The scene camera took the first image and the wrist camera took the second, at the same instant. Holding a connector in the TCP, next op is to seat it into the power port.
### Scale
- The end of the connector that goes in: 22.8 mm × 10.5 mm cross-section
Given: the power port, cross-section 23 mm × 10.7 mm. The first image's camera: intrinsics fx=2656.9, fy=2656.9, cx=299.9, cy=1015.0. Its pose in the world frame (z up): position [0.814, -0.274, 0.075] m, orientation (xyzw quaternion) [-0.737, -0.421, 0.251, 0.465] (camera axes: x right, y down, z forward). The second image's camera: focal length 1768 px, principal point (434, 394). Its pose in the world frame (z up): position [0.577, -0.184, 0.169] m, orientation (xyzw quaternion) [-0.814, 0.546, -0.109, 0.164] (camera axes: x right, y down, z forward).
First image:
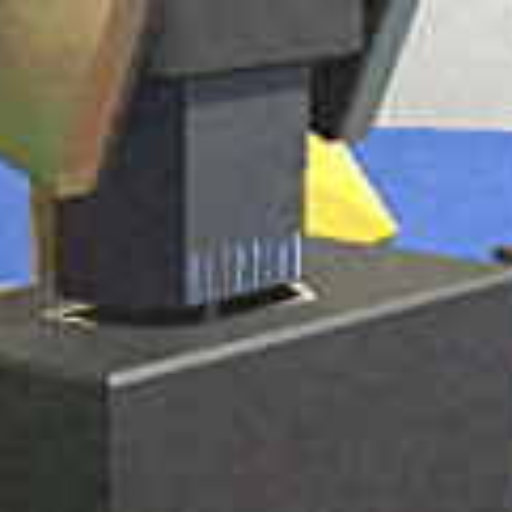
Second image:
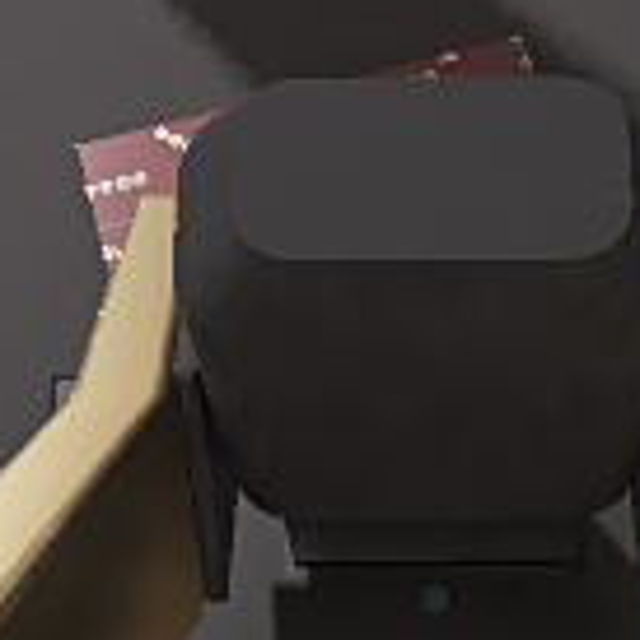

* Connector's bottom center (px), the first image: (195, 286)
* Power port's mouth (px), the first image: (195, 302)
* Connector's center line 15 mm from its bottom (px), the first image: (196, 93)
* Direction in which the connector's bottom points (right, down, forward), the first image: [-0.02, 0.90, 0.44]
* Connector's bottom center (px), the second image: (434, 499)
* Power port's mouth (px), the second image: (434, 505)
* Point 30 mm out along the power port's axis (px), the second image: (434, 359)
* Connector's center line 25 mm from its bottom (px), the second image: (433, 380)
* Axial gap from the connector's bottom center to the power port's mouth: 1.3 mm
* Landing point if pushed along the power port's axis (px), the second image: (434, 505)
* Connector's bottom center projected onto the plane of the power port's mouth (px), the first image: (195, 302)
